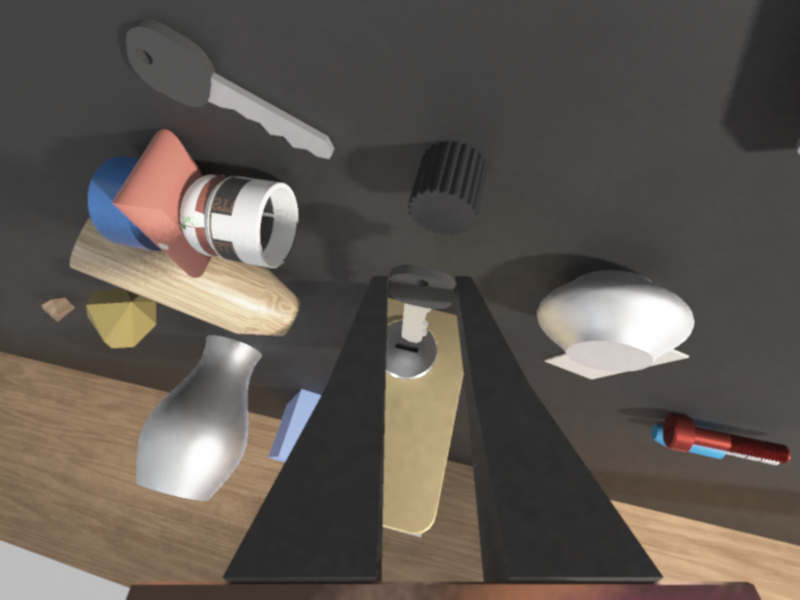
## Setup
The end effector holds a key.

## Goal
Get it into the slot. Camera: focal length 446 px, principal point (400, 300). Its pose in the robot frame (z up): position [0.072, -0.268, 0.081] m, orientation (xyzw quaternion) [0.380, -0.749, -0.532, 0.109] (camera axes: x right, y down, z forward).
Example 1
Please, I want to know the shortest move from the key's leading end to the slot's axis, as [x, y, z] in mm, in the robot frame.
[1.3, 1.1, 0.6]
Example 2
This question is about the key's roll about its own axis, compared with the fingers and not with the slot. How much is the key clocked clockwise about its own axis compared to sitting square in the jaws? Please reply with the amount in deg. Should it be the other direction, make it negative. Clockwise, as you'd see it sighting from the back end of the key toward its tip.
12
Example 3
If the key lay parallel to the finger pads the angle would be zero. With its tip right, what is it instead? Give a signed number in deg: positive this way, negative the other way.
-1
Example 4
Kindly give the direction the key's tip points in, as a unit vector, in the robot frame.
[-0.69, 0.72, 0.02]
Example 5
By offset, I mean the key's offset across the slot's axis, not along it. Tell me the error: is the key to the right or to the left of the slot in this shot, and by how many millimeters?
To the right, 1.6 millimeters
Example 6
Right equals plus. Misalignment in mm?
1.6 mm
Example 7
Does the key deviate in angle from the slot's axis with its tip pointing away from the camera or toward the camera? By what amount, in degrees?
1 degree toward
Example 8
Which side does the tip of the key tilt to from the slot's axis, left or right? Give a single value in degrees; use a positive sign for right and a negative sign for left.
3
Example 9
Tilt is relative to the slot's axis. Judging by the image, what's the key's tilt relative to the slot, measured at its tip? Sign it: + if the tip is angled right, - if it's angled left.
3°
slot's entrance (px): (406, 347)
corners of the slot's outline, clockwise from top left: (396, 342), (418, 348), (417, 353), (394, 347)
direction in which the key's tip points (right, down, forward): [-0.03, 0.43, 0.90]
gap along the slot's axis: 9.4 mm
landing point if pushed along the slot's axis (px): (411, 347)
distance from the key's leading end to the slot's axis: 1.7 mm
